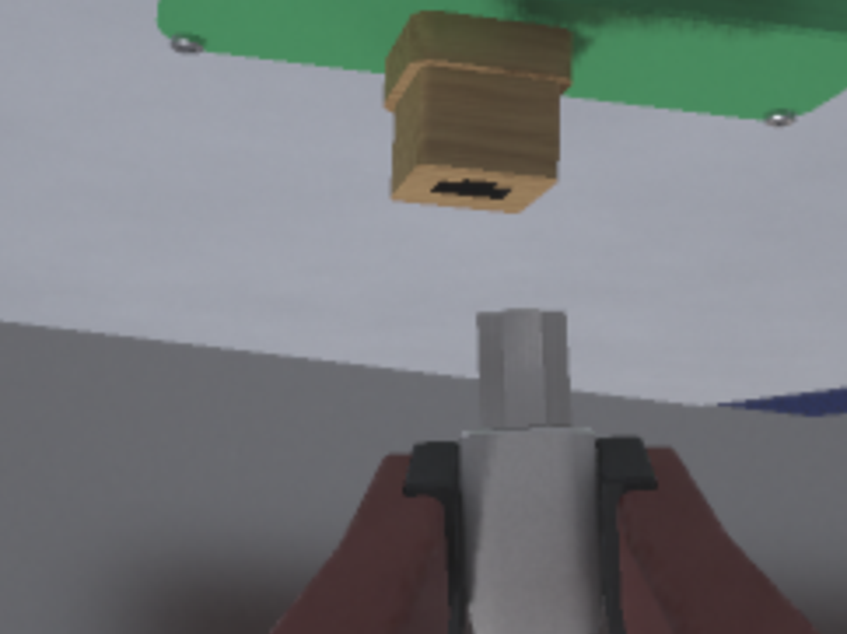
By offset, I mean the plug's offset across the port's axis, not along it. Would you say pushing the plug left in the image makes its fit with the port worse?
No

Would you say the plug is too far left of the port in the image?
No

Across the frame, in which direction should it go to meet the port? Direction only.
left

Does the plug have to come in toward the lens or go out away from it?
out

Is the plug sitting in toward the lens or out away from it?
in

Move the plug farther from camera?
Yes

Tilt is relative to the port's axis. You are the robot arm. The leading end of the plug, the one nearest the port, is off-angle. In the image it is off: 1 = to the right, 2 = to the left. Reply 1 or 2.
2

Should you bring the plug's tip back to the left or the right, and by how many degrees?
The right, 4°
